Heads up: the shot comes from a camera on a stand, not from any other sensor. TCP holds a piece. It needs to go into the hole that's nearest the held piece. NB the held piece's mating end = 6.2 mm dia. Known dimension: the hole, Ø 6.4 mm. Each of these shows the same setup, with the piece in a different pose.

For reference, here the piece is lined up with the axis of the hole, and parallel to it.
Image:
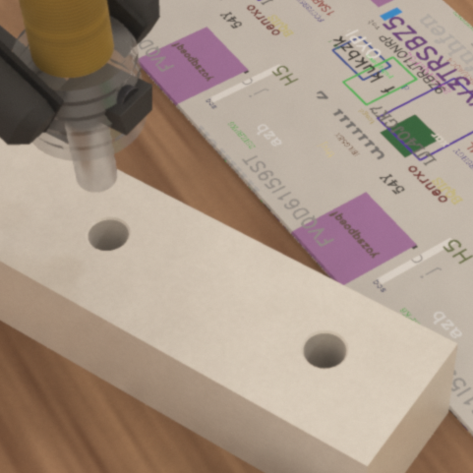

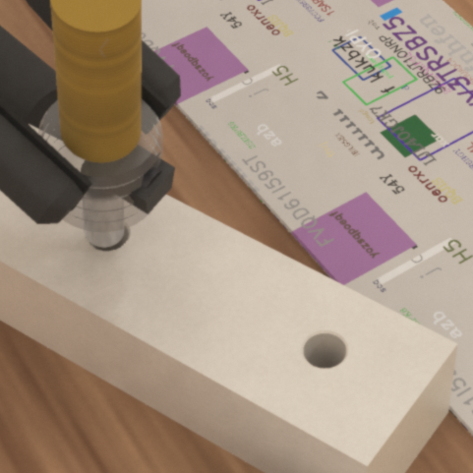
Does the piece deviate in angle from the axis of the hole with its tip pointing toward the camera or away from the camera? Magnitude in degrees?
Away, 8°
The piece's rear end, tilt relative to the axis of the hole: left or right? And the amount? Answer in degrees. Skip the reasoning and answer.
Right, 5°
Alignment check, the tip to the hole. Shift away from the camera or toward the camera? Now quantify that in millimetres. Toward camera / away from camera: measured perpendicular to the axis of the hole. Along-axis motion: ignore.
Away, 1 mm
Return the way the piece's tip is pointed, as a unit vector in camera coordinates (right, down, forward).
[-0.11, 0.48, 0.87]
